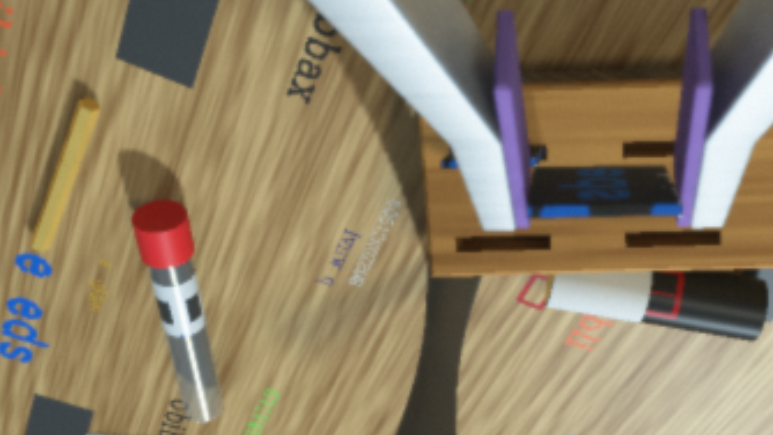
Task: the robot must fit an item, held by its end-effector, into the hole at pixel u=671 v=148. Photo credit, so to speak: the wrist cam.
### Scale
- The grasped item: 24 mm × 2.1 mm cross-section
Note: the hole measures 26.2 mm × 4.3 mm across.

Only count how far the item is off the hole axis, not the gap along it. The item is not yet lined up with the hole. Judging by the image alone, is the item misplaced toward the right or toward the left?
Toward the left

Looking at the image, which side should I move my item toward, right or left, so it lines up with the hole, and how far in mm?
Right, 17.4 mm

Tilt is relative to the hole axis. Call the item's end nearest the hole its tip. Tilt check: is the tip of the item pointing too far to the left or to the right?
left

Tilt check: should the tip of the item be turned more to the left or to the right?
right

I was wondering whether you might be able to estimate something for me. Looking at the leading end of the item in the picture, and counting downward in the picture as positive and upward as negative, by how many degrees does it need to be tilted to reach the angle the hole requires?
+3°

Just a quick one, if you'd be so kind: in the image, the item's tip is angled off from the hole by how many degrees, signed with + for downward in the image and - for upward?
-3°

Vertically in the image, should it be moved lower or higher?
Lower
